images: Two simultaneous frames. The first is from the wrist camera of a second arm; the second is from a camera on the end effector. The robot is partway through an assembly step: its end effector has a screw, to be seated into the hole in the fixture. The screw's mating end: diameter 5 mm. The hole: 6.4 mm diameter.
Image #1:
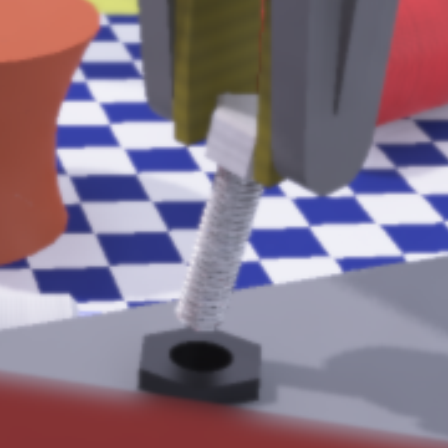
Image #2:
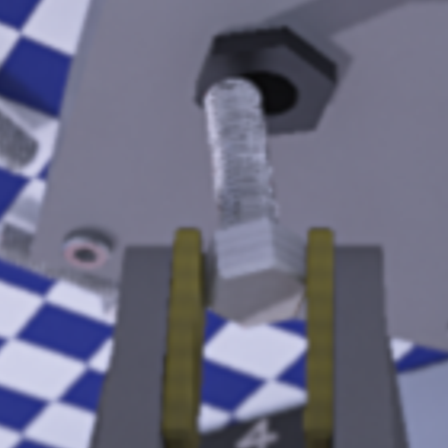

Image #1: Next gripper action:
Swing the screw's rear end 10° left and 5° away from the camera, pivoting on its tip. Move the screw 0.5 mm right and 3.3 mm toward the camera. Then slide it straight in.
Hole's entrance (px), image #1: (201, 356)
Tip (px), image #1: (198, 318)
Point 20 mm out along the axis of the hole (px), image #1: (216, 163)
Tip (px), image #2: (232, 98)
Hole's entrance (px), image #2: (264, 94)
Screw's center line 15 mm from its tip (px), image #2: (249, 225)
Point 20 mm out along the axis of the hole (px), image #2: (246, 274)
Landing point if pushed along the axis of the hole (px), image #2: (234, 77)
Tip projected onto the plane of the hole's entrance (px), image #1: (197, 339)
